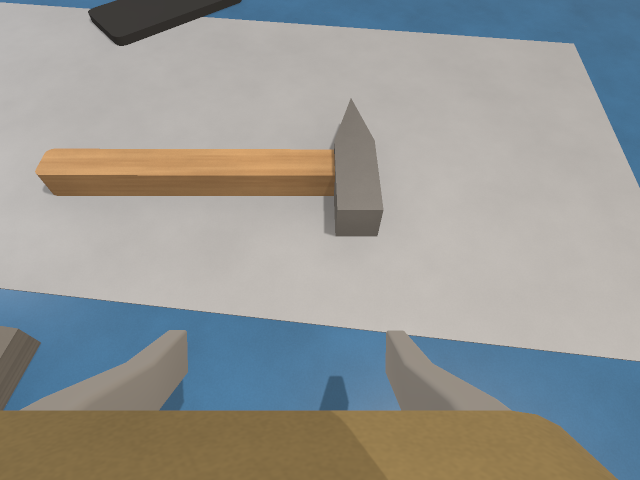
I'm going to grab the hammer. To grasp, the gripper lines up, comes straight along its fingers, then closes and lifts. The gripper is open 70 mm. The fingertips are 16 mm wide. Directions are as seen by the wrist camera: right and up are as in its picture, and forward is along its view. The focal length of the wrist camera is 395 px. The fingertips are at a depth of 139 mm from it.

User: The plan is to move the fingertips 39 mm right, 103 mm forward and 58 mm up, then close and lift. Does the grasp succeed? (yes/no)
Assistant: yes

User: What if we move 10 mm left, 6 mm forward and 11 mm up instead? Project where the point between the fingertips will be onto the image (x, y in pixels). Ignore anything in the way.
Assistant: [262, 316]

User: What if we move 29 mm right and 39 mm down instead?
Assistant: [369, 463]

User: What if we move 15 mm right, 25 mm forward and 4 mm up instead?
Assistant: [328, 326]

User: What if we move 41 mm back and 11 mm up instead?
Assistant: [273, 356]
